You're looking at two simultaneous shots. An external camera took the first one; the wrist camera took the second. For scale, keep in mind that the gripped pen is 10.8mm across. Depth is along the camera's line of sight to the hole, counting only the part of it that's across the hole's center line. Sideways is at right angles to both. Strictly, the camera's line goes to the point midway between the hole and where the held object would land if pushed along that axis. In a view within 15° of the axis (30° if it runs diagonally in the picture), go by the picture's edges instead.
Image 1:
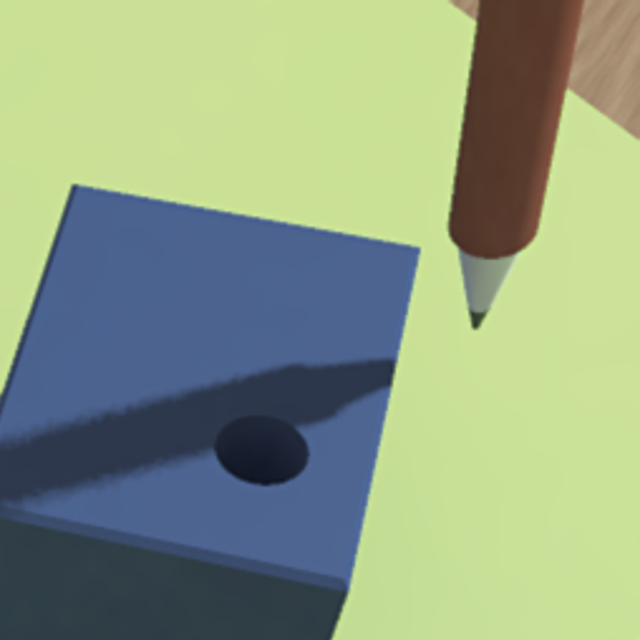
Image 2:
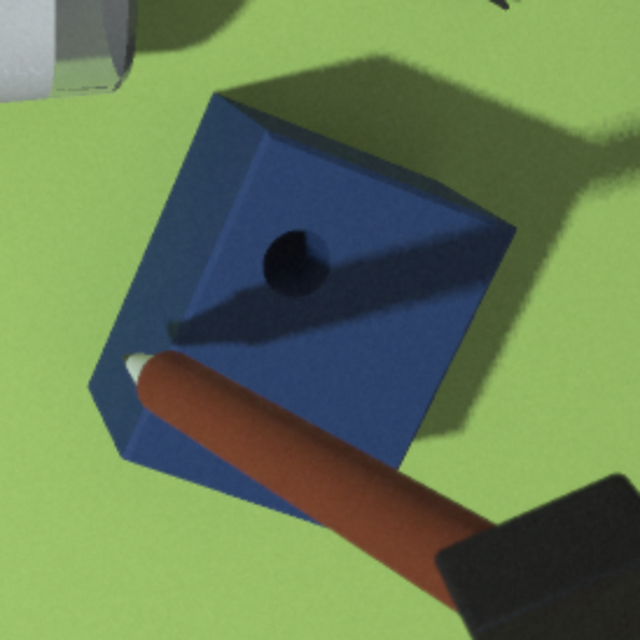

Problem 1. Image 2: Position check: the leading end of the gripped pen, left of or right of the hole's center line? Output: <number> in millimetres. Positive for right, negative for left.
-30.6
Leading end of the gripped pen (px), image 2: x=125, y=357
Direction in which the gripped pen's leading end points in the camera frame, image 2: [-0.29, -0.24, 0.93]
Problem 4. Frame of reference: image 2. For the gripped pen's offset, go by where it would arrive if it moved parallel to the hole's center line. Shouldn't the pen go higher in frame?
Yes
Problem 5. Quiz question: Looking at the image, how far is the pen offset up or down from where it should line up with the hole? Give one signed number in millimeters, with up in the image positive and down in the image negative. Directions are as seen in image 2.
-14.7 mm
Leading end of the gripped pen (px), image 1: x=475, y=326
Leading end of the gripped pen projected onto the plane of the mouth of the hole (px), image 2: x=121, y=349
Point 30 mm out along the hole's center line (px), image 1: x=309, y=273
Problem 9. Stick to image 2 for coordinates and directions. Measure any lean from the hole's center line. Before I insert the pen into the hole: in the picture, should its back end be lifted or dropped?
Dropped
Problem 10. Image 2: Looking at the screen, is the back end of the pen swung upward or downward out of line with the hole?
upward
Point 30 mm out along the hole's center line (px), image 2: x=348, y=312
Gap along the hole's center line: 4.3 mm
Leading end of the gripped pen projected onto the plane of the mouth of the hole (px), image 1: x=466, y=350
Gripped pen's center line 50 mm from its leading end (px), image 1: x=526, y=30
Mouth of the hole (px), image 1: x=261, y=450
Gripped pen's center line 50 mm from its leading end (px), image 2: x=248, y=431
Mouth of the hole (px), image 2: x=296, y=263
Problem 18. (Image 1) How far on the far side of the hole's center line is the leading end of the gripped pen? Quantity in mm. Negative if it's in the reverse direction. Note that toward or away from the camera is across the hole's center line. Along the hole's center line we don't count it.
26.5
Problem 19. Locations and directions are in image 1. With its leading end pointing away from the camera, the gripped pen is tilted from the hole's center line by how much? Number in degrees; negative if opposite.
9
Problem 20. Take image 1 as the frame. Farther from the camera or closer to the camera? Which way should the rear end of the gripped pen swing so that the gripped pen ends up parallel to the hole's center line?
Farther
